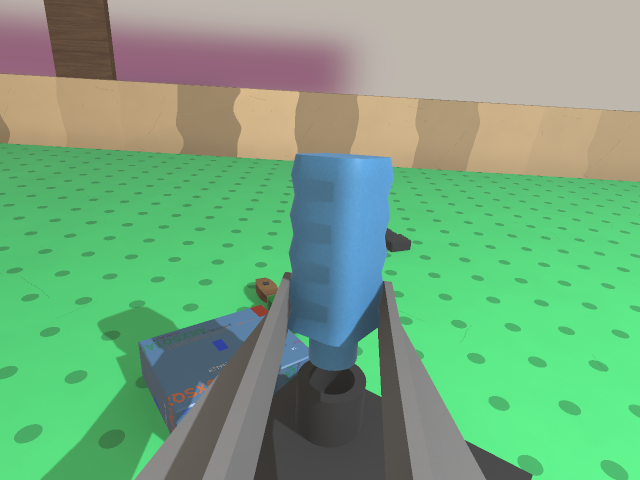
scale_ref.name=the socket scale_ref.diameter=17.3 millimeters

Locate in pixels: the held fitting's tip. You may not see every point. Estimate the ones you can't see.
(332, 358)
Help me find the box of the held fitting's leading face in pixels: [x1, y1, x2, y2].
[309, 346, 355, 370]
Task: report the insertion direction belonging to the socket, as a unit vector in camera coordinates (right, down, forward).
[-0.06, 0.93, 0.37]
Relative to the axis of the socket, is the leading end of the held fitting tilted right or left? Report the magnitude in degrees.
right, 1.1 degrees
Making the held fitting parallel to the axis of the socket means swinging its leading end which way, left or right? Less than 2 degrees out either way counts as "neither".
neither
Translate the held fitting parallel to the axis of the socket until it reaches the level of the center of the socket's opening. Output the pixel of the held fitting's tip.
(329, 392)
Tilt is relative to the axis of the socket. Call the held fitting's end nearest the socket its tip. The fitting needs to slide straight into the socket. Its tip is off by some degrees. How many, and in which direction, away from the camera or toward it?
7.9 degrees, toward the camera.
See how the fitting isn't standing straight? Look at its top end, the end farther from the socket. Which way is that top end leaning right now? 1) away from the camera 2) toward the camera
1
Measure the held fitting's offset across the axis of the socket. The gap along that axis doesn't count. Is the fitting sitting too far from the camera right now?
No
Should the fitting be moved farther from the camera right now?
Yes
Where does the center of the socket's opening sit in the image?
(331, 377)
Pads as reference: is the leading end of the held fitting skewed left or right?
right
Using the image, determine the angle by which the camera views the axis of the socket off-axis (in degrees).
49.9 degrees
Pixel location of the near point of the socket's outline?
(330, 394)
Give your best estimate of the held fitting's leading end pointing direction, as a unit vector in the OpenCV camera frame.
[-0.05, 0.97, 0.24]
